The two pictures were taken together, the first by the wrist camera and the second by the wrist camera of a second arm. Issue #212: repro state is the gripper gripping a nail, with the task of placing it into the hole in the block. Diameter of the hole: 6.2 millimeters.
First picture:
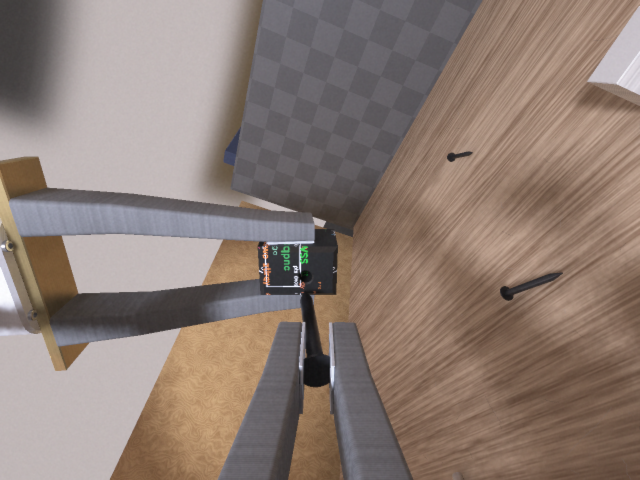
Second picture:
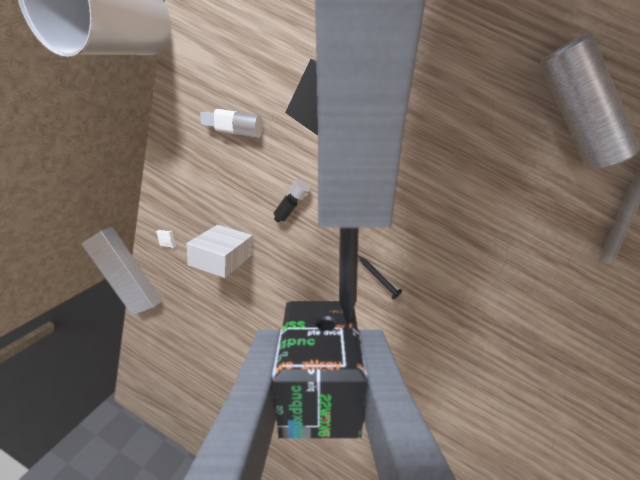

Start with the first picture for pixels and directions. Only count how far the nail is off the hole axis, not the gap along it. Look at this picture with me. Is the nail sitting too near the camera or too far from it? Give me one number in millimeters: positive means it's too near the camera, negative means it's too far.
-7.1 mm

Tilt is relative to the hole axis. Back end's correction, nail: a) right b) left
b

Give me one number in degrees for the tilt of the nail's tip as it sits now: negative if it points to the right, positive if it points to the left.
+5°
